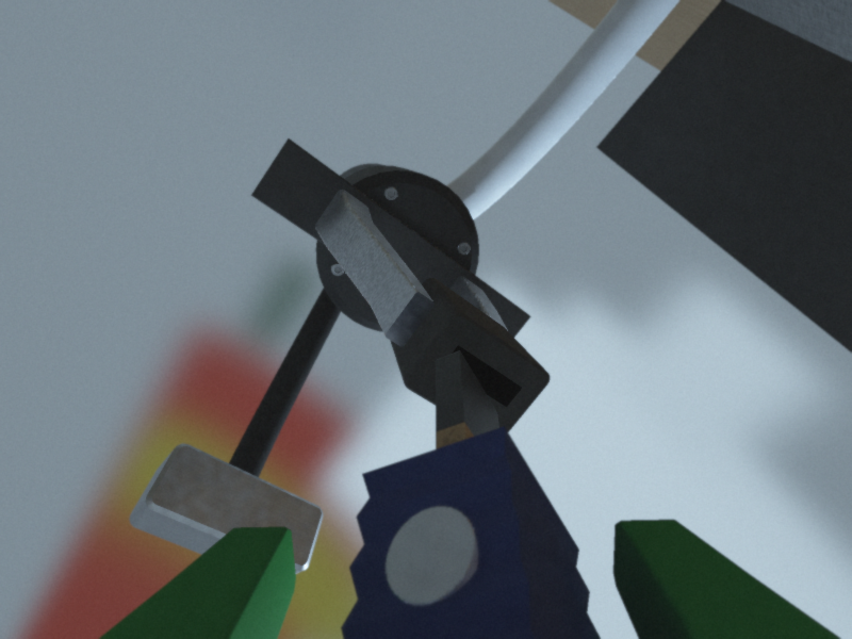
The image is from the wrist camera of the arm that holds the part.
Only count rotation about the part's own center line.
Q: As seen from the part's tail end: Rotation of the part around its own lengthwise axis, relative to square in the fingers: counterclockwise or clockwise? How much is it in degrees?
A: counterclockwise, 24°
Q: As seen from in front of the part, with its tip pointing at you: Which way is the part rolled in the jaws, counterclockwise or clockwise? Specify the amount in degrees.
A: clockwise, 24°
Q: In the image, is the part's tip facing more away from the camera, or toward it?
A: away
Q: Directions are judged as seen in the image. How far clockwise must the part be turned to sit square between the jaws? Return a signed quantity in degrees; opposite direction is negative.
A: 24
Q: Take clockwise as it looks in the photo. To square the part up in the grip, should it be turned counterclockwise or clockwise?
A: clockwise
